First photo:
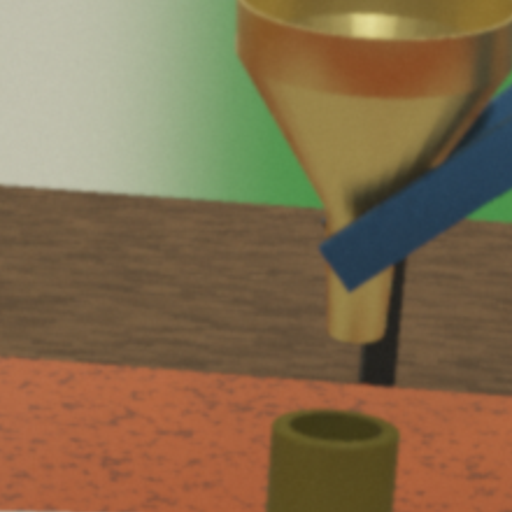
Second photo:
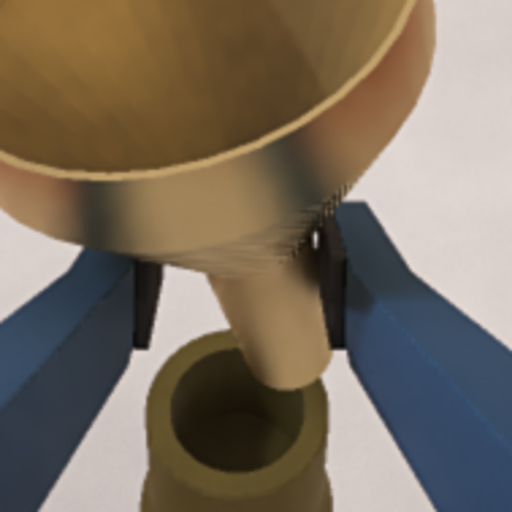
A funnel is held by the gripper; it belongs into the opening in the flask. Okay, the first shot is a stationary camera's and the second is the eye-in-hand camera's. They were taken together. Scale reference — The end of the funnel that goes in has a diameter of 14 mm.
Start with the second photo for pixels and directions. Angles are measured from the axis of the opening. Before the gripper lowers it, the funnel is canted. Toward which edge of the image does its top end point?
Left
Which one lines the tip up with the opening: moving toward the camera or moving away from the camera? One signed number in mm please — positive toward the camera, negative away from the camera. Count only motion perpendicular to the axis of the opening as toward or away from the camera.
-2
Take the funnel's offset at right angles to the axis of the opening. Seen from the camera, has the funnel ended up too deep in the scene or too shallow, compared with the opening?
Too shallow
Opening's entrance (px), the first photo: (335, 426)
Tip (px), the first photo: (355, 330)
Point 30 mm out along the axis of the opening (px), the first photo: (348, 275)
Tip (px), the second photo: (290, 349)
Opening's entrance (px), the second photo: (237, 408)
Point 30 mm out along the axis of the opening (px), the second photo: (238, 278)
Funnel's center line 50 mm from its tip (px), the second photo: (202, 81)
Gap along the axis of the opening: 18 mm
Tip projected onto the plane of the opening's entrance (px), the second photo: (286, 423)
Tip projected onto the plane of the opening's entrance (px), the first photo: (347, 418)
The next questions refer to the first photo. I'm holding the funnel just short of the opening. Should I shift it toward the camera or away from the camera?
I should shift it toward the camera.
